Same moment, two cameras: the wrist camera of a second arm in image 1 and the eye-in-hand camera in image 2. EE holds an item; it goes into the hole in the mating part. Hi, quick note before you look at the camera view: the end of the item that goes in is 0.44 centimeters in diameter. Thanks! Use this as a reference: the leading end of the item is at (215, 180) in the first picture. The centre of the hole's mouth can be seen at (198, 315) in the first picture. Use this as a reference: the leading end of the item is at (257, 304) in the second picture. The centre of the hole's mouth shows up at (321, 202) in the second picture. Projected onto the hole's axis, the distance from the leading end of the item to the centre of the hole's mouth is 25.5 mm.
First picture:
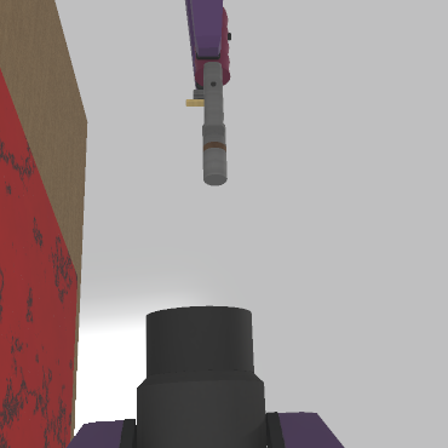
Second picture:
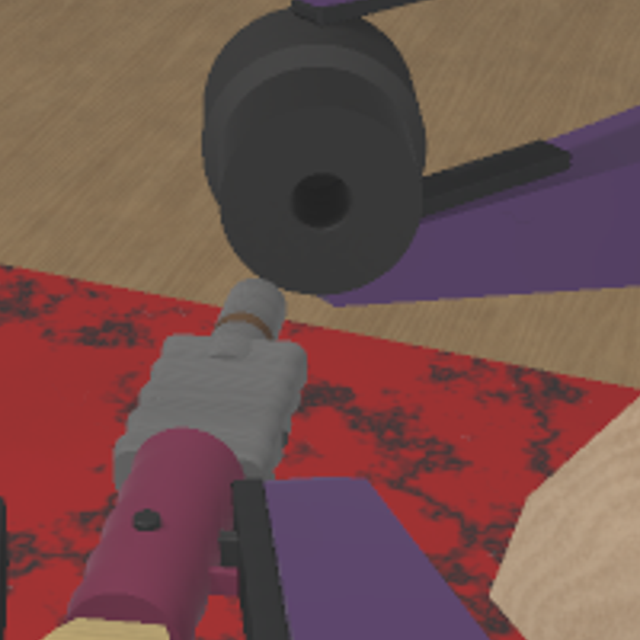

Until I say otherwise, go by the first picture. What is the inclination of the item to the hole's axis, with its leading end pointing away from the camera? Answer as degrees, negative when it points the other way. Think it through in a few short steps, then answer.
Leading end at (215, 180)
20 mm back along its center line: (212, 91)
If it were straight, that would be at (212, 80)
The difference has a component of 9.2 px away from the camera
At about 2.34 px/mm, that's 9.2 / 2.34 = 3.9 mm
Its back end leans asin(3.9 / 20) = 11° that way, so its leading end points towards the camera
Final answer: -11
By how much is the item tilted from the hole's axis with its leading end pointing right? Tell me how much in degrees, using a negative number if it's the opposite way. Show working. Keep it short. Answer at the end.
Leading end at (215, 180)
20 mm back along its center line: (212, 91)
If it were straight, that would be at (212, 80)
The difference has a component of 0.8 px right
At about 5.21 px/mm, that's 0.8 / 5.21 = 0.2 mm
Its back end leans asin(0.2 / 20) = 1° that way, so its leading end points left
Final answer: -1
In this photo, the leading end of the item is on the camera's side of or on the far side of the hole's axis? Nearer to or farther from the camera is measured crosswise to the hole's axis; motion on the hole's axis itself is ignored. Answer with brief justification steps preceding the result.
The first picture: leading end at (215, 180), hole at (198, 315)
The second picture: leading end at (257, 304), hole at (321, 202)
Let g be the gap along the axis, d the offset away from the first picture's camera, and s the offset to the right in the first picture
s ≈ 3.5 mm
In the first picture it looks 24.2 mm out along the axis: 0.99 g - 0.16 d = 24.2
In the second picture it looks -5.5 mm across the axis (right is positive): -0.99 d + 0.12 s = -5.5
Solving: g = 25.4 mm, d = 6.0 mm
Final answer: Far side
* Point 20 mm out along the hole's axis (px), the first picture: (196, 199)
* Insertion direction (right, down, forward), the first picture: [0.05, 0.95, -0.30]
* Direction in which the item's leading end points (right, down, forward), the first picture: [0.05, 0.88, -0.48]
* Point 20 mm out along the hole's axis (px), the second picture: (335, 312)
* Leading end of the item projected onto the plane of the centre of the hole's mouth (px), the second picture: (251, 164)
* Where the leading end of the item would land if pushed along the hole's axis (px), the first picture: (219, 320)
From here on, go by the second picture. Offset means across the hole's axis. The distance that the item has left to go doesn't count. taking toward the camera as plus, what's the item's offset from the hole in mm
+4.0 mm
